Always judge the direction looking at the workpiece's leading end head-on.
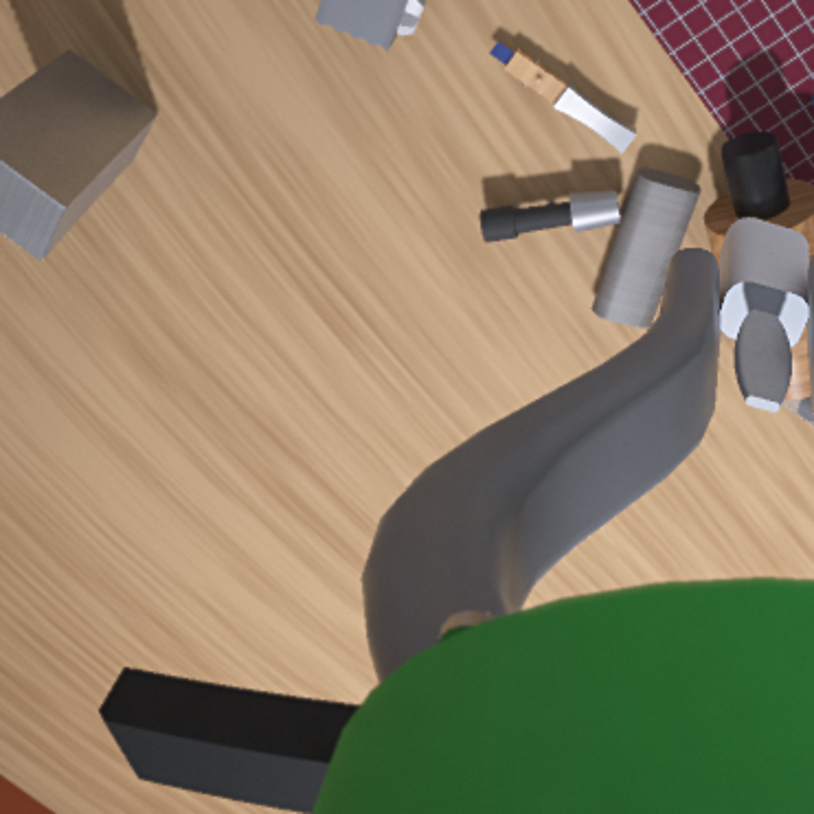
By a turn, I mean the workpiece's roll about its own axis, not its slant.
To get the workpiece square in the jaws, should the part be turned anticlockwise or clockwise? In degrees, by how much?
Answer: 18° clockwise
